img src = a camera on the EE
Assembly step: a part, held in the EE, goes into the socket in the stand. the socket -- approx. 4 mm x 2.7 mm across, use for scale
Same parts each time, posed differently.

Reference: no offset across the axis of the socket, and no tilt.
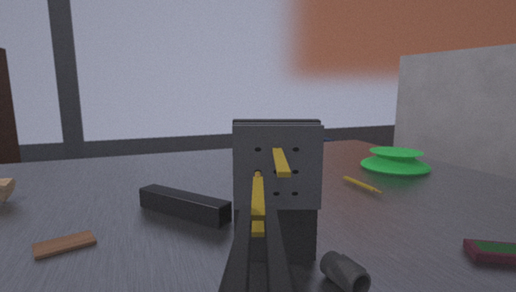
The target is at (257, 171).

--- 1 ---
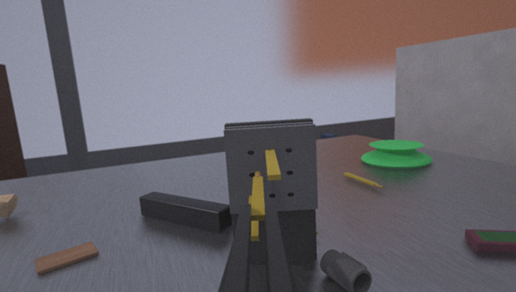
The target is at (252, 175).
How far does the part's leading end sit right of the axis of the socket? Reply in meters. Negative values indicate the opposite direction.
0.0034
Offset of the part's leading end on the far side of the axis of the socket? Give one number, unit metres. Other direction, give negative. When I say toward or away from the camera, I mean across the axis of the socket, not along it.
-0.0019
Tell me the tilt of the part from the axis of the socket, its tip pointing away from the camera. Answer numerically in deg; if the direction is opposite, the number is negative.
0
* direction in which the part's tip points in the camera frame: [0.00, -0.19, 0.98]
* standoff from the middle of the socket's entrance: 0.0021 m

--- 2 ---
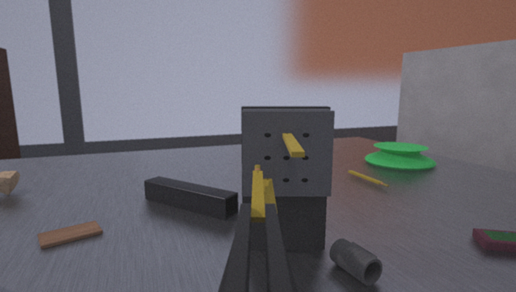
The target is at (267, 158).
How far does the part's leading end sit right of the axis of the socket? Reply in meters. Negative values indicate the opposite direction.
-0.0061
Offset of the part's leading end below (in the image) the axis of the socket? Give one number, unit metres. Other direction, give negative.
0.0045
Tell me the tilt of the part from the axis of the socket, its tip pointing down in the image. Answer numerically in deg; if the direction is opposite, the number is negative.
-5
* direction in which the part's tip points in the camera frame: [0.00, -0.26, 0.97]
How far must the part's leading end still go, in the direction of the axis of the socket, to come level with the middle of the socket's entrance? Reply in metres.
Unclear from nearly end-on: about 0.0000 to 0.0060 m. A look from the side would settle it.
